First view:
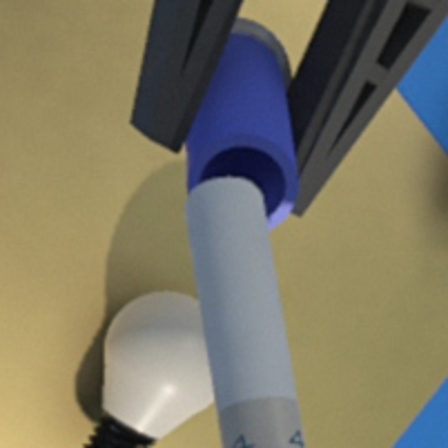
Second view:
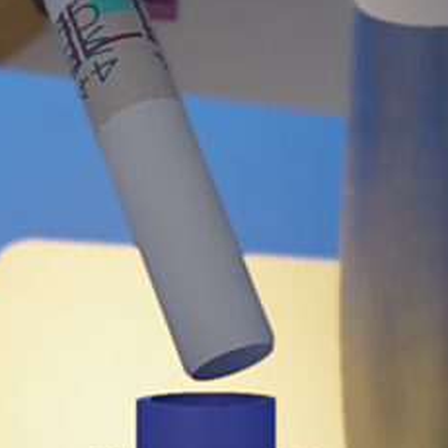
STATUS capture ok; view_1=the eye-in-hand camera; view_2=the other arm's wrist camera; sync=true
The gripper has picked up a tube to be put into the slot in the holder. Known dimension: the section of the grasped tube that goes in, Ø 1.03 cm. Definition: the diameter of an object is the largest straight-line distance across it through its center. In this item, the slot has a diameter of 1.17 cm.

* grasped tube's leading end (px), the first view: [222, 197]
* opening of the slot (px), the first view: [242, 187]
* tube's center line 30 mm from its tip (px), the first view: [258, 418]
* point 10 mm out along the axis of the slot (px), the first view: [246, 231]
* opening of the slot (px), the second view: [205, 398]
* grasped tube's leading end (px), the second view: [232, 363]
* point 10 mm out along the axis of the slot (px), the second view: [205, 301]
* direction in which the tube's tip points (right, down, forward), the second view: [0.34, 0.91, -0.24]
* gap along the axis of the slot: 3.6 mm
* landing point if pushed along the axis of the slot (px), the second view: [232, 397]
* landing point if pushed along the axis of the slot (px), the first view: [221, 181]
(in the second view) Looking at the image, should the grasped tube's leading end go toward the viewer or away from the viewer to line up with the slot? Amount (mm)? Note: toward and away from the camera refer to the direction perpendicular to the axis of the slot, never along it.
toward, 0.7 mm
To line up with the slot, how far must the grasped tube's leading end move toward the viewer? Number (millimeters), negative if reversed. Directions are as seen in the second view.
0.7
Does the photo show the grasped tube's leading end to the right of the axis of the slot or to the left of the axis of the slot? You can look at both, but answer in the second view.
right
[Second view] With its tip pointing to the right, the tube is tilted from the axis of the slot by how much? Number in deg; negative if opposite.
20
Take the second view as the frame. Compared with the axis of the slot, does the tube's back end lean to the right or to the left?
left
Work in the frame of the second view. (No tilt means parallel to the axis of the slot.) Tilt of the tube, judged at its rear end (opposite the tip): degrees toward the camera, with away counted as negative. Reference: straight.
-22°
